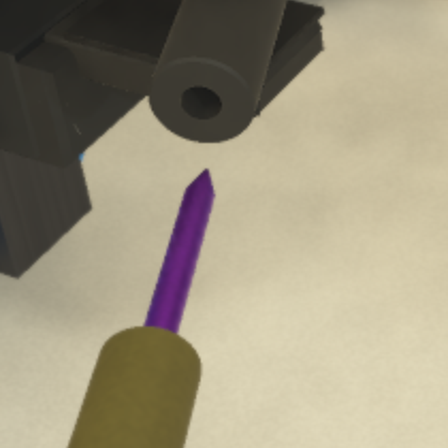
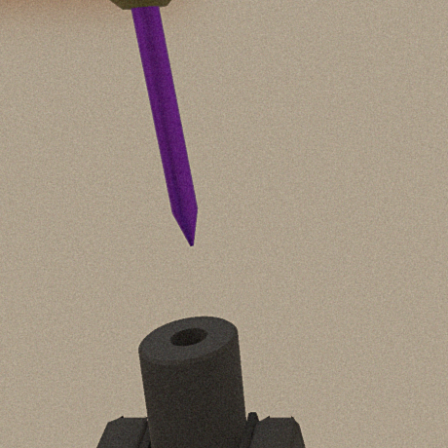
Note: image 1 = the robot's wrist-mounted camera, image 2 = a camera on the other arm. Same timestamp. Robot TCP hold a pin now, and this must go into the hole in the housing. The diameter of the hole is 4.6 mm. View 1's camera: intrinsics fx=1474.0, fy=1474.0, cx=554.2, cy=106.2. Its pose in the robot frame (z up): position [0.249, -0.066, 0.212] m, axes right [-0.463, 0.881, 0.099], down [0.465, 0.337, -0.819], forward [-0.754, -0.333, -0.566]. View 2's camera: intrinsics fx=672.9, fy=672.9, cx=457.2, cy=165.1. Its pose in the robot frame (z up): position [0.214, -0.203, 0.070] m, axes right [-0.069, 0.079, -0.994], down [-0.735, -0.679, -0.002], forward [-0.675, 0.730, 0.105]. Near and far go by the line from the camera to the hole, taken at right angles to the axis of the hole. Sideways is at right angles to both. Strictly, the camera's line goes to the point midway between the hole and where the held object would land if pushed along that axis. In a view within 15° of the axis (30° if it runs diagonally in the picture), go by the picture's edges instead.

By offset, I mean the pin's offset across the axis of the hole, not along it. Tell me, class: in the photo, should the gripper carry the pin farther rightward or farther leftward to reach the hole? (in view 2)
It should carry it farther leftward.
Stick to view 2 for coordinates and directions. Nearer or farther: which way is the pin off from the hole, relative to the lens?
Farther
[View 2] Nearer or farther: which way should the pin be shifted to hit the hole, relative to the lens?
Nearer
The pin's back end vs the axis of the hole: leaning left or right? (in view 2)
left
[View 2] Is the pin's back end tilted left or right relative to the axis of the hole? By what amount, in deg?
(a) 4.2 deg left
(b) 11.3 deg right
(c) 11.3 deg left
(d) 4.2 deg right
a
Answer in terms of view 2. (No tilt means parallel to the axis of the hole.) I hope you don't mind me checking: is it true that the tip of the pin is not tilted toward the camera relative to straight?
No
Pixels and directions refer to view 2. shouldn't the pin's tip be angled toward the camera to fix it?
no
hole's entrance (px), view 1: x=201, y=103
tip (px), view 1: x=206, y=170
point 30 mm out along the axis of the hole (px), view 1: x=138, y=285
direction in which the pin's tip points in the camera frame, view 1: [-0.05, -0.50, 0.86]
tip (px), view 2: x=191, y=245
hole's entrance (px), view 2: x=188, y=336
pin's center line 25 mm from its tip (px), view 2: x=153, y=50
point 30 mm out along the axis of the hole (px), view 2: x=162, y=108
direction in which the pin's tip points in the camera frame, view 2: [0.10, 0.97, 0.21]
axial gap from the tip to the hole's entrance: 1.15 cm
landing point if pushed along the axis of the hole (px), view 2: x=200, y=326
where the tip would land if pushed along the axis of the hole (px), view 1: x=226, y=106
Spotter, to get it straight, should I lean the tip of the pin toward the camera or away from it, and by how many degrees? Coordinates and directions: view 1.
Toward the camera, 6.7°
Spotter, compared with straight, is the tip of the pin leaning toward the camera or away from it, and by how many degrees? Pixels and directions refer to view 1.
Away from the camera, 6.7°
